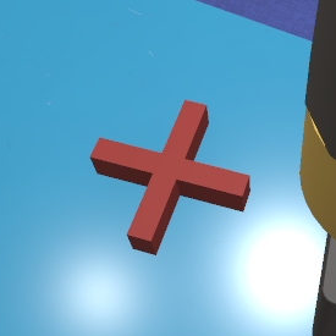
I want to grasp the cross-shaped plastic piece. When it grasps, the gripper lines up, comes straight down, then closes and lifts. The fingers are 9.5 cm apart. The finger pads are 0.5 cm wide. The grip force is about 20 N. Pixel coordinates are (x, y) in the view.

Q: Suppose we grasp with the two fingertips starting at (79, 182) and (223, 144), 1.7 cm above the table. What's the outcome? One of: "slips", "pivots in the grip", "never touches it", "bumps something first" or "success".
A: success
